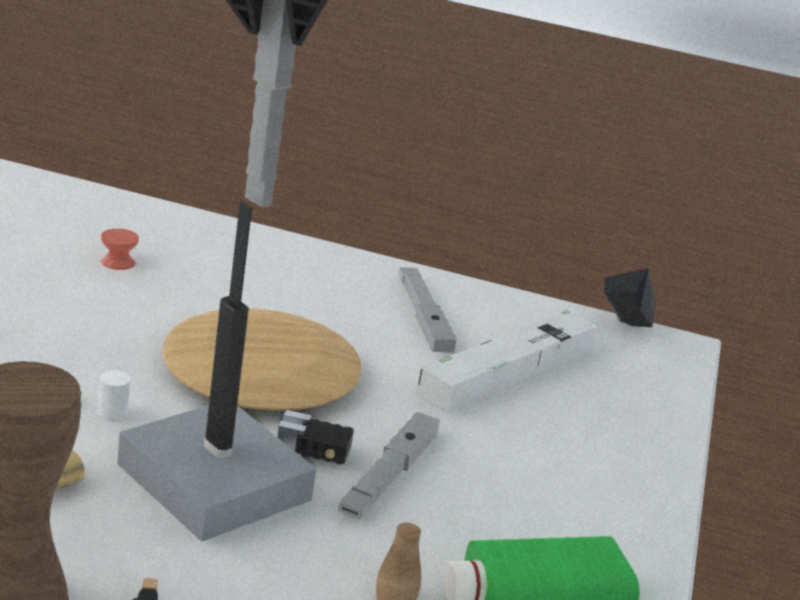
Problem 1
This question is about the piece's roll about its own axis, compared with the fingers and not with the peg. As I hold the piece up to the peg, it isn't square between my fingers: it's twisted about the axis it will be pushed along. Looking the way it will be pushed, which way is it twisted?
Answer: Clockwise
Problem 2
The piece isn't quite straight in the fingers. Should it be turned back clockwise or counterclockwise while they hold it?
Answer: It should be turned back counterclockwise, 28.3 degrees.
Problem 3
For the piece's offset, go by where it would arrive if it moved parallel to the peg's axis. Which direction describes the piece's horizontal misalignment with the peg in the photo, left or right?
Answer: Right
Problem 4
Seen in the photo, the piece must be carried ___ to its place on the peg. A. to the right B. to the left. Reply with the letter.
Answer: B
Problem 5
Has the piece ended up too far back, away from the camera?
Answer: Yes
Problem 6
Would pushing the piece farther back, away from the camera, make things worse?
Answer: Yes
